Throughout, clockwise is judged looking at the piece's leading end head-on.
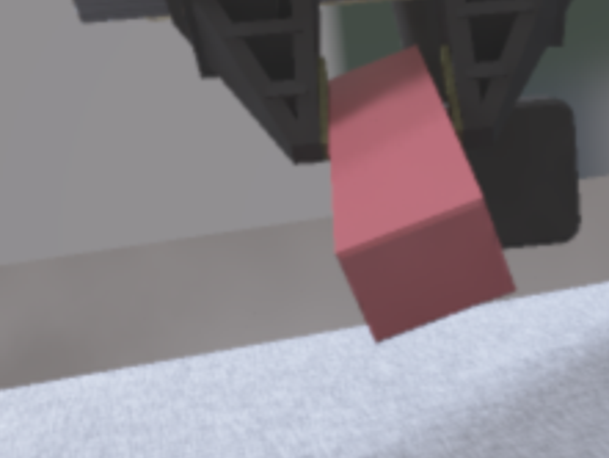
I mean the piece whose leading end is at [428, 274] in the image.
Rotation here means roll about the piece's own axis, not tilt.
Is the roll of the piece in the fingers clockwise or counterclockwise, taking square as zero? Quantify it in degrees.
counterclockwise, 16°
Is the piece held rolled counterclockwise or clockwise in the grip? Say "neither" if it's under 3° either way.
counterclockwise
